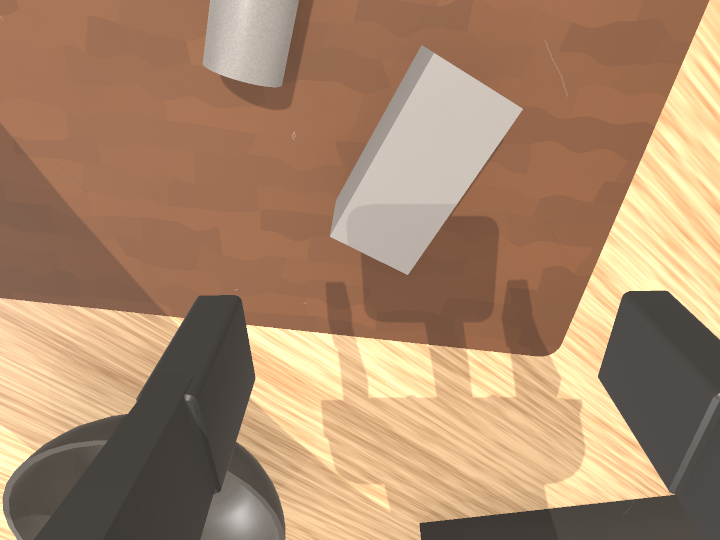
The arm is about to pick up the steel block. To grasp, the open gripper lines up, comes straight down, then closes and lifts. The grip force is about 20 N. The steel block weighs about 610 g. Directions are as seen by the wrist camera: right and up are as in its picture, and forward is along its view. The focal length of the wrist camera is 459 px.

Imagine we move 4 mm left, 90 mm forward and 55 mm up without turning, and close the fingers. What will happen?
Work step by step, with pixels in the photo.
Open fingertips: [294, 158] and [468, 155]
Their height above the table: 10 mm
Way in: a finger hits the steel block at [495, 147].
Answer: A finger hits the steel block on the way in.

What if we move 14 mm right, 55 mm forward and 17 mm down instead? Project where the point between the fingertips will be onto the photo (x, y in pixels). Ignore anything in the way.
[444, 368]

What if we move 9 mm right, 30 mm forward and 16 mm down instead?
[443, 382]

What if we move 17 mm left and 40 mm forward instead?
[342, 316]

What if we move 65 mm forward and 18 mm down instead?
[397, 364]

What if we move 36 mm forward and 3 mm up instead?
[407, 304]
